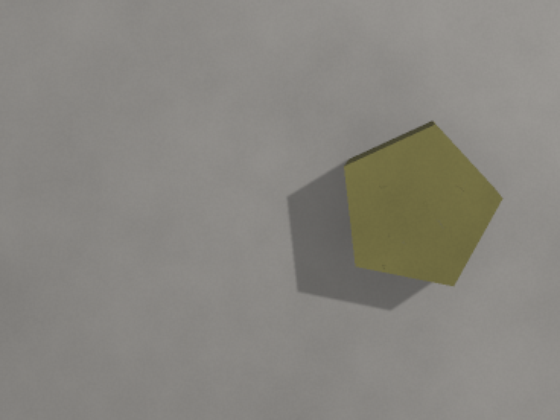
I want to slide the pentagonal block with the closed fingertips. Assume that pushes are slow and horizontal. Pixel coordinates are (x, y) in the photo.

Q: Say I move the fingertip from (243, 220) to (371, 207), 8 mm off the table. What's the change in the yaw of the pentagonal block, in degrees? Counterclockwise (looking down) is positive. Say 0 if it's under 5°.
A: 0

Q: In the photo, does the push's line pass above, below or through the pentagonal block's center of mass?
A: Through it

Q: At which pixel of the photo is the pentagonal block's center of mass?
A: (417, 203)
